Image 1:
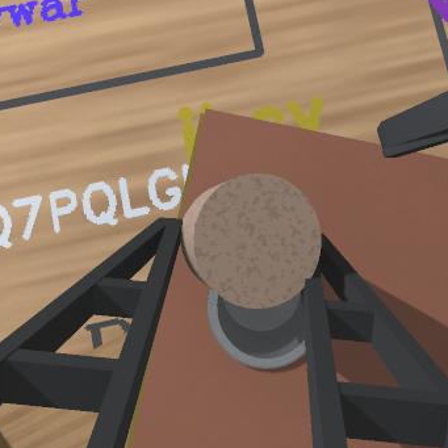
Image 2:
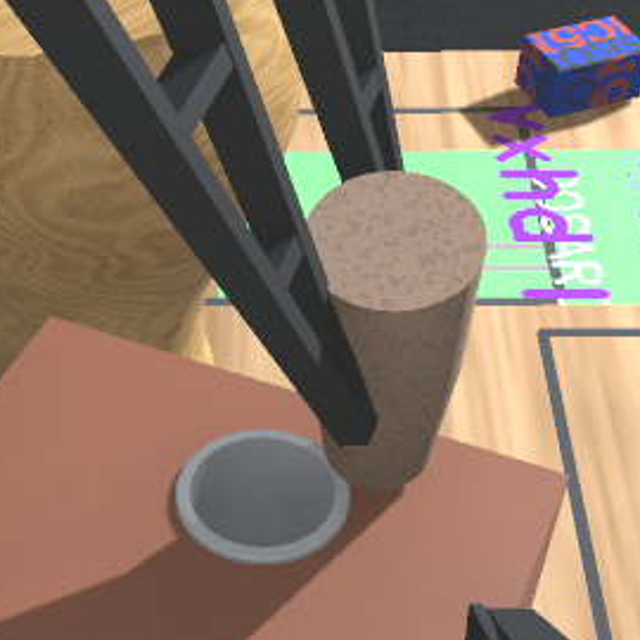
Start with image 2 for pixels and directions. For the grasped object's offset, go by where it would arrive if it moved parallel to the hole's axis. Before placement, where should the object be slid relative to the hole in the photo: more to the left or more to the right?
It should be slid more to the left.

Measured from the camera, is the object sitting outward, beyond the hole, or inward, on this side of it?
Outward

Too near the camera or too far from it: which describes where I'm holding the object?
Too far from it.

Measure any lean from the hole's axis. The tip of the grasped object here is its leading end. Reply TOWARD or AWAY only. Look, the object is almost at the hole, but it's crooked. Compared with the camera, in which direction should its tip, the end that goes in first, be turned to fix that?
TOWARD

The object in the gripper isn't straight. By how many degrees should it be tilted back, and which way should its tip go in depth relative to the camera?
11°, tip toward the camera

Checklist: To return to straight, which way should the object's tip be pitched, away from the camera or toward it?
The tip should be pitched 11° toward the camera.

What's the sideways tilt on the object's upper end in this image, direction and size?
Left, 2°
